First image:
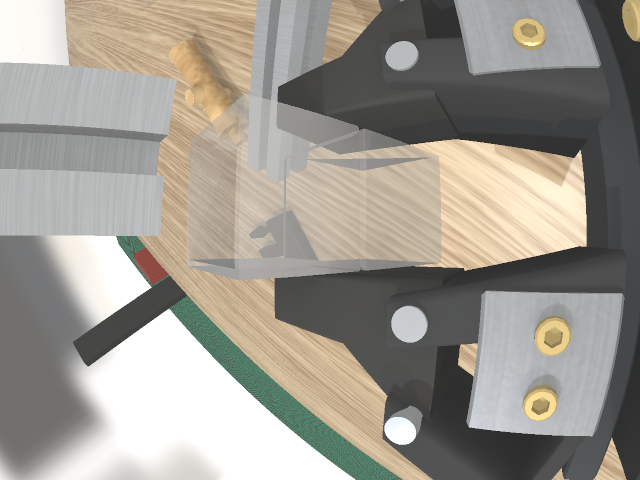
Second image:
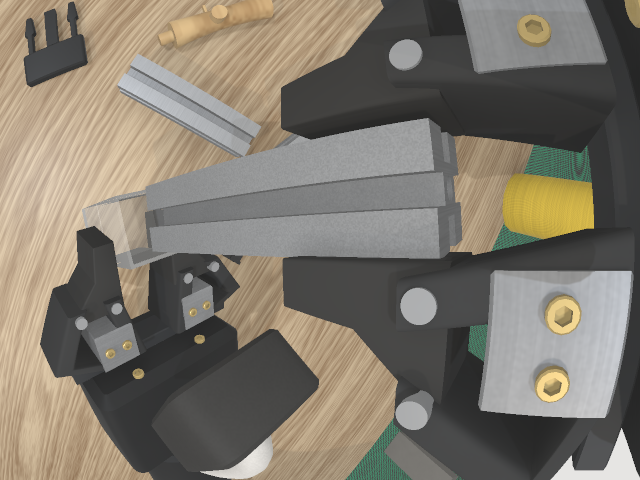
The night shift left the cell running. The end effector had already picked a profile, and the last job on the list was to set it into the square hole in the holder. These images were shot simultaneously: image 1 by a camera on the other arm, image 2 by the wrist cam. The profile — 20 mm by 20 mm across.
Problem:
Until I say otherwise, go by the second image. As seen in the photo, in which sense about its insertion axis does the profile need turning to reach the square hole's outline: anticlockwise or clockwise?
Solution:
anticlockwise
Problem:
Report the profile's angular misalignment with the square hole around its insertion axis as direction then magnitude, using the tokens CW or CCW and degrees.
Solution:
CW 7
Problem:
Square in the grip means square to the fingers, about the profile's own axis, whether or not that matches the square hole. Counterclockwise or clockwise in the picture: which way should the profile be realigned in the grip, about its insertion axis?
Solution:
clockwise
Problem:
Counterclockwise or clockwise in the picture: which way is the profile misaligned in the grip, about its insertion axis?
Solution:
counterclockwise
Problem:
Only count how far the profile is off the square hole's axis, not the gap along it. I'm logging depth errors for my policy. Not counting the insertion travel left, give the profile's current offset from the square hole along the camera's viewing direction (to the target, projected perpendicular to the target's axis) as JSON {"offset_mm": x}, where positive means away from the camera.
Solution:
{"offset_mm": 4.2}
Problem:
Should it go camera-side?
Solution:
Yes.
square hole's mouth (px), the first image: [207, 194]
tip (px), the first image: [153, 163]
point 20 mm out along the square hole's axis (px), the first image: [78, 187]
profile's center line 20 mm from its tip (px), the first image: [27, 156]
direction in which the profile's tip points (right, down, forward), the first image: [0.78, 0.00, 0.63]
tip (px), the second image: [175, 215]
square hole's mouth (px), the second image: [153, 224]
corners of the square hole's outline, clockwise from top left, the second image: [118, 199], [173, 187], [185, 246], [133, 264]
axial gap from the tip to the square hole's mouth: 8.8 mm
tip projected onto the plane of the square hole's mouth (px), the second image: [163, 217]
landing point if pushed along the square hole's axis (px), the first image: [206, 168]
